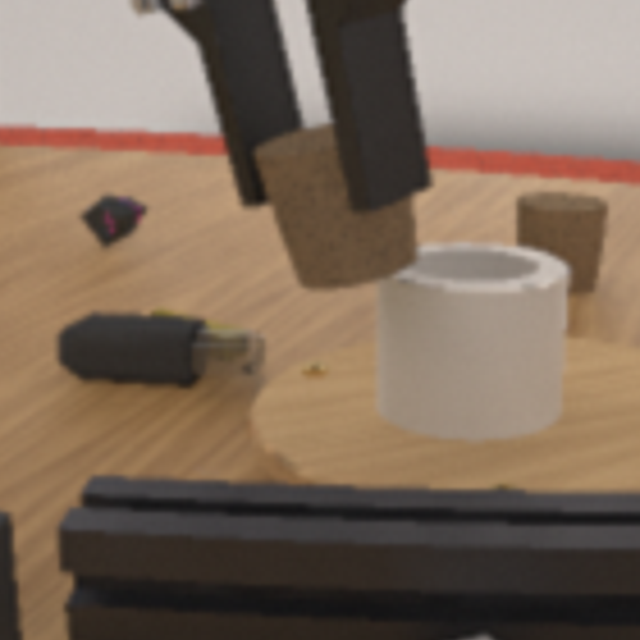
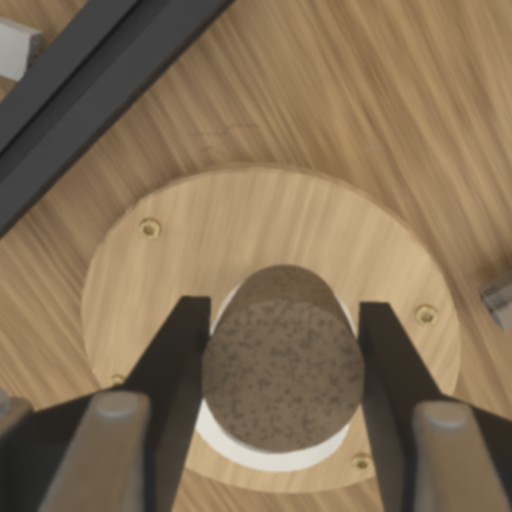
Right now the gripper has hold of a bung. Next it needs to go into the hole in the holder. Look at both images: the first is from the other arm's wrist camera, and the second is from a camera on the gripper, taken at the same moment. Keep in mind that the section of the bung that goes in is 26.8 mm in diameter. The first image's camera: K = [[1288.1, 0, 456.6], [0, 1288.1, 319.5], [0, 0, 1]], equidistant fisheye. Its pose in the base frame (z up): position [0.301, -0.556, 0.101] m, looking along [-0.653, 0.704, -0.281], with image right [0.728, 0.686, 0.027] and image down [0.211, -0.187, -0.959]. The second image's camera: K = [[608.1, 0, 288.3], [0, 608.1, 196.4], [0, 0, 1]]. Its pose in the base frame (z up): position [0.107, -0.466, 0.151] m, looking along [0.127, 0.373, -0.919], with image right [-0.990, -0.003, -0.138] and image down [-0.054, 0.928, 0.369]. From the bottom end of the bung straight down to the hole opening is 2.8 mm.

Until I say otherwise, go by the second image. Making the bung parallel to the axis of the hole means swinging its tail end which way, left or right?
Left
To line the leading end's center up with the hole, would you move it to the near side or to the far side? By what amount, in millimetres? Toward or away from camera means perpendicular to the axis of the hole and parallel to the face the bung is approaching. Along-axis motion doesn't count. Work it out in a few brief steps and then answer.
The second image: leading end at [284, 317], hole at [266, 409]
The first image: leading end at [358, 268], hole at [473, 264]
Let g be the gap along the axis, d the offset away from the second image's camera, and s the offset to the right in the second image
s ≈ -1.1 mm
In the second image it looks -18.9 mm out along the axis: 0.67 g + 0.74 d = -18.9
In the first image it looks -1.4 mm out along the axis: 0.97 g + 0.14 d + 0.19 s = -1.4
Solving: g = 2.8 mm, d = -28.1 mm
Answer: 28.1 mm to the far side
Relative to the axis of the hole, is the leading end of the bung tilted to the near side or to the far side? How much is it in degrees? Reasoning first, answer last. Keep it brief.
If it were straight, the bung would be seen about 34° from end-on
It's seen about 22° from end-on
Its tail end leans 34 - 22 = 12° to the near side, so its leading end points to the far side
Answer: 12° to the far side
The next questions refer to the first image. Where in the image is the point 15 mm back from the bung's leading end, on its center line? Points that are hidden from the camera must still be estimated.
[341, 194]
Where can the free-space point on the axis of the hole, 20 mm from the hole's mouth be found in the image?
[476, 168]
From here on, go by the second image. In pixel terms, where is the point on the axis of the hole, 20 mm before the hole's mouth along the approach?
[249, 475]
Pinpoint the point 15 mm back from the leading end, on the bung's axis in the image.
[283, 348]
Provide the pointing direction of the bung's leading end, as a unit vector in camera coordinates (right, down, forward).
[0.01, -0.19, 0.98]
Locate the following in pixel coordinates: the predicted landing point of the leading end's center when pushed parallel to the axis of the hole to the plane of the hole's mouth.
[286, 310]
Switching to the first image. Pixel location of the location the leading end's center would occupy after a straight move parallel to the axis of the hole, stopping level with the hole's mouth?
[358, 282]
